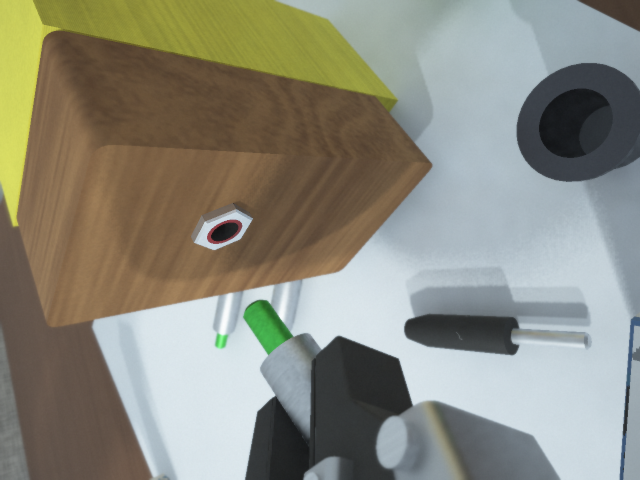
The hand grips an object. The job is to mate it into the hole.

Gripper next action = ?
Swing the object's rear end 6 deg left and 4 deg away from the camera, pivoting on its tip. Shift the object 2 mm right and 2 mm away from the camera. Then push it straight in.
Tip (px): [253, 306]
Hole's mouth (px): [224, 231]
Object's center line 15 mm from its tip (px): [299, 371]
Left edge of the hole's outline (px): [211, 238]
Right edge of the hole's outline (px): [238, 225]
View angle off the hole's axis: 59 deg
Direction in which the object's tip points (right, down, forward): [-0.58, -0.68, 0.45]
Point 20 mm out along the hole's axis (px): [267, 312]
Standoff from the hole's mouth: 19 mm
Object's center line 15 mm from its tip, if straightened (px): [291, 378]
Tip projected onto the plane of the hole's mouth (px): [214, 230]
